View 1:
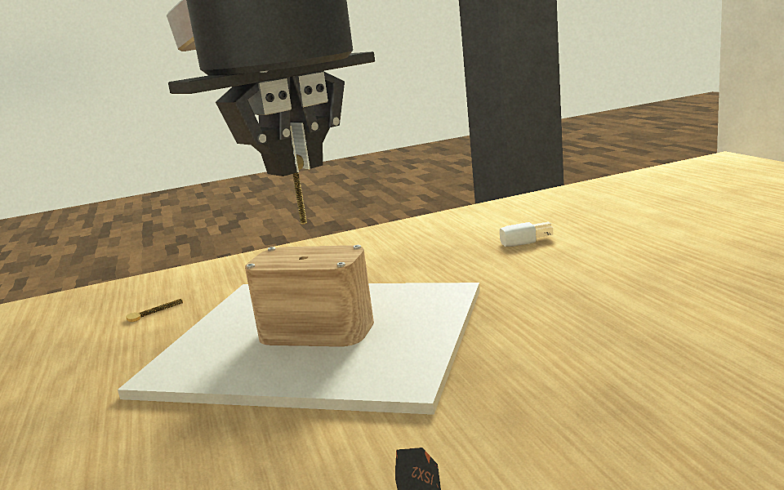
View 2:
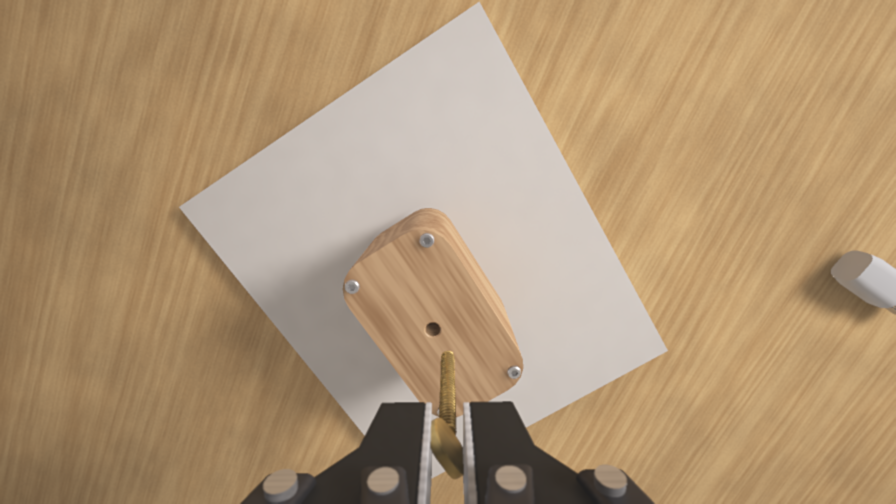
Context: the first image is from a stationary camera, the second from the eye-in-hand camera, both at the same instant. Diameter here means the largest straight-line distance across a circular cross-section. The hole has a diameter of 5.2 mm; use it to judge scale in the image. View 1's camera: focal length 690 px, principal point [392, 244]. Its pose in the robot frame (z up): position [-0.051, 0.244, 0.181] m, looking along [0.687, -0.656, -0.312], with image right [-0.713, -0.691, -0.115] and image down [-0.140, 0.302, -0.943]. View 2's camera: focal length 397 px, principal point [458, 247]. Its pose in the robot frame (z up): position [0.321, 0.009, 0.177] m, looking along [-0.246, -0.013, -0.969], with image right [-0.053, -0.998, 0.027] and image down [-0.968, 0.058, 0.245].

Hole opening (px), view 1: [303, 258]
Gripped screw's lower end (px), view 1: [303, 223]
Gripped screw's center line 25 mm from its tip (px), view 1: [296, 181]
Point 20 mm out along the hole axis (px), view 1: [297, 225]
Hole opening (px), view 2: [432, 329]
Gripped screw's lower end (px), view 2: [447, 356]
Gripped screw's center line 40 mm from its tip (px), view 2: [447, 462]
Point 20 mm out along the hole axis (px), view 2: [430, 360]
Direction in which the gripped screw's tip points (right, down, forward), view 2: [-0.03, -0.24, 0.97]
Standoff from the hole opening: 19.7 mm
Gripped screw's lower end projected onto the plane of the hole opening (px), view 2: [447, 326]
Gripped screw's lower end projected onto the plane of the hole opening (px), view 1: [308, 255]
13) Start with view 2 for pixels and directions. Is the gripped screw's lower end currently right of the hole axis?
Yes
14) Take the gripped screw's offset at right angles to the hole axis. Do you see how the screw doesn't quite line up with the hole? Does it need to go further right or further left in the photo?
It needs to go further left.
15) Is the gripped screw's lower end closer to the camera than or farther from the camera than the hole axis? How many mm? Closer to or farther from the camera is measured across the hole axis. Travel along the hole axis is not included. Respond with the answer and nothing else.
Closer, 1.4 mm
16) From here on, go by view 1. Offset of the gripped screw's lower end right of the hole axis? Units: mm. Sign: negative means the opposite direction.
3.6
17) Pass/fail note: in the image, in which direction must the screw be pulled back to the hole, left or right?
Left
